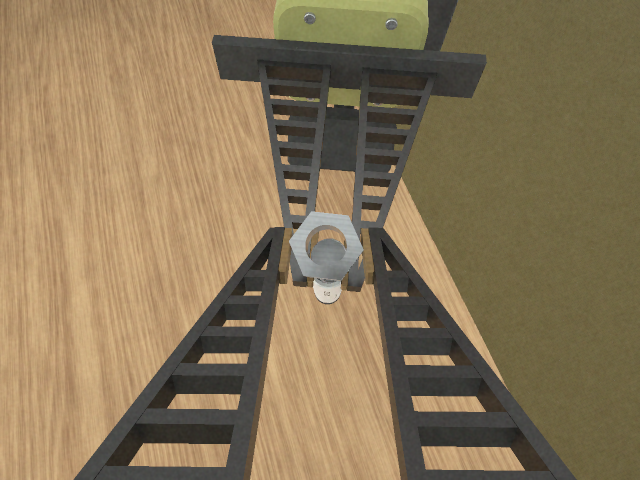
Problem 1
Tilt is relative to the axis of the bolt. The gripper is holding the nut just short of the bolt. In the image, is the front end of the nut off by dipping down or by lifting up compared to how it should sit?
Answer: up
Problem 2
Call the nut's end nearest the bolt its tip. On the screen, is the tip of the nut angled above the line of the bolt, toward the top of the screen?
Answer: Yes
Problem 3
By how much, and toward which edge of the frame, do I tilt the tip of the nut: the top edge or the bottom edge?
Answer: 5° toward the bottom edge
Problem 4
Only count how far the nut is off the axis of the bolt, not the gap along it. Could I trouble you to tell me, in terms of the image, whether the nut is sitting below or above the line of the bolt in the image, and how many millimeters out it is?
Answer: Above, 2.2 mm
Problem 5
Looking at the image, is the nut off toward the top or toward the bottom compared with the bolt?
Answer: It's off toward the top of the image.
